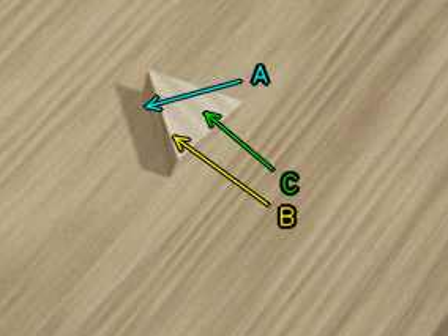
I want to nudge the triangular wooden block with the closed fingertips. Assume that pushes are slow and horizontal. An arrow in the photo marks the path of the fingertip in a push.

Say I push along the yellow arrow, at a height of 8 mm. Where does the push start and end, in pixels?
From (267, 204) to (174, 137)

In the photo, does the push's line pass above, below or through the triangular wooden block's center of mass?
Below it

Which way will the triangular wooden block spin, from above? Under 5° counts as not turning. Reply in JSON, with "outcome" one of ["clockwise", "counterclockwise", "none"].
{"outcome": "clockwise"}
